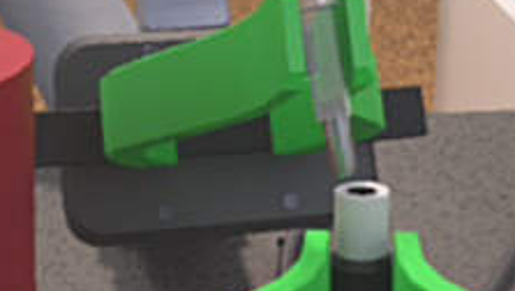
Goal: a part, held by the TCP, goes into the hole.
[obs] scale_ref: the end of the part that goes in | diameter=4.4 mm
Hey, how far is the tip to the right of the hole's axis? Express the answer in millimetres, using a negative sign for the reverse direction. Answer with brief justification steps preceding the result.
Tip at [345, 175], hole at [361, 190]
Gap along the axis ≈ 2.3 mm
Pushed straight in, it lands at [345, 189]
Its miss has a component of 16.9 px left
Scale that way ≈ 6.08 px/mm
Offset = 16.9 / 6.08 = 2.8 mm
Answer: -2.8
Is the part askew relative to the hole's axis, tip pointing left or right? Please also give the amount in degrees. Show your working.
Tip at [345, 175]
20 mm back along its center line: [323, 56]
If it were straight, that would be at [345, 57]
The difference has a component of 22.3 px left
At about 6.15 px/mm, that's 22.3 / 6.15 = 3.6 mm
Its rear end leans asin(3.6 / 20) = 10° that way, so its tip points right
Answer: Right, 10°
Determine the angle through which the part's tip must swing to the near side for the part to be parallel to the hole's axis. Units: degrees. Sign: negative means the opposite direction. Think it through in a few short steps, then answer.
If it were straight, the part would be seen about 72° from end-on
It's seen about 86° from end-on
Its rear end leans 86 - 72 = 14° to the far side, so its tip points to the near side
Answer: -14
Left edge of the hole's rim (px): [346, 190]
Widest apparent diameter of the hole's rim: 31 px
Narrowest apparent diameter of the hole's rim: 10 px
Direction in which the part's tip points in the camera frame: [0.18, 0.98, -0.13]
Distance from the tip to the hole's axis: 2.9 mm
